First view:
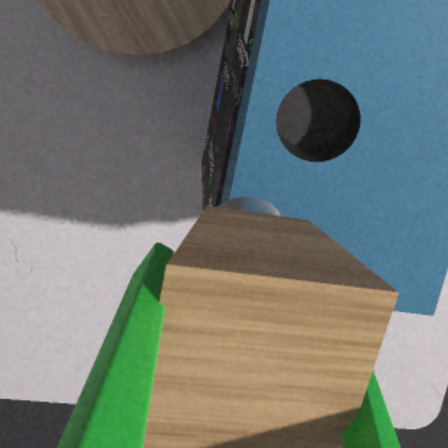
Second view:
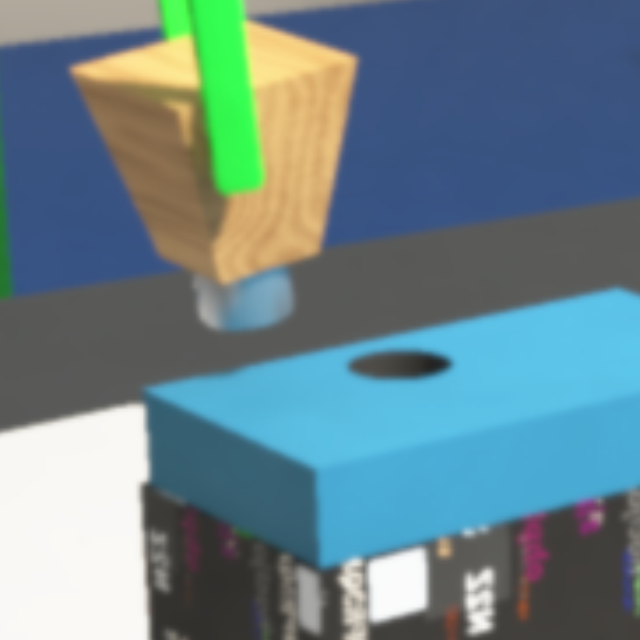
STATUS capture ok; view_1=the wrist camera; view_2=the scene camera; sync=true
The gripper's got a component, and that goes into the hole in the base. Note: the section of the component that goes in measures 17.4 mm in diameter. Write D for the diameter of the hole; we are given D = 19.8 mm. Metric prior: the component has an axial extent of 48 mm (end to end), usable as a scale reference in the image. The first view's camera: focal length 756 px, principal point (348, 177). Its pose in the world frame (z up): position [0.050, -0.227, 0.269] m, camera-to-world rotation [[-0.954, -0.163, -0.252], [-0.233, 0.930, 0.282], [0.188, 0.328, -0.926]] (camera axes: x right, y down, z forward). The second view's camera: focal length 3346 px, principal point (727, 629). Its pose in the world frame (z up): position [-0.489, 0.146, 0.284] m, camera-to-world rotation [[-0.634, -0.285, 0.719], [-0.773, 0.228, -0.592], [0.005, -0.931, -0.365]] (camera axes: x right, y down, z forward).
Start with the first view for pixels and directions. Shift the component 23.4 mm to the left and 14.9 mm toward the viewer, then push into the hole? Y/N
No. That move goes the wrong way. Swing the component's rear end 2° to the right and 6° toward the viewer, pivoting on its tip. Move the component 23.4 mm to the right and 14.9 mm toward the viewer. Then push it straight in.
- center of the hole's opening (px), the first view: (318, 121)
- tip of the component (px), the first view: (244, 229)
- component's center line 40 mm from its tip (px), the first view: (259, 343)
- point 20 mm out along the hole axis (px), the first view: (333, 146)
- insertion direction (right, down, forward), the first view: [-0.19, -0.33, 0.93]
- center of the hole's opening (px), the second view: (399, 364)
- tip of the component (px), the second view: (247, 313)
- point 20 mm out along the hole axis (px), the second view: (396, 261)
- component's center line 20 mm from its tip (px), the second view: (233, 210)
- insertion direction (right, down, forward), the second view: [-0.01, 0.93, 0.36]
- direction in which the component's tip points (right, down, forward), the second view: [0.07, 0.89, 0.45]
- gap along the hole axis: 11.4 mm
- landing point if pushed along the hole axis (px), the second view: (250, 372)
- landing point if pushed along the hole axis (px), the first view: (241, 210)
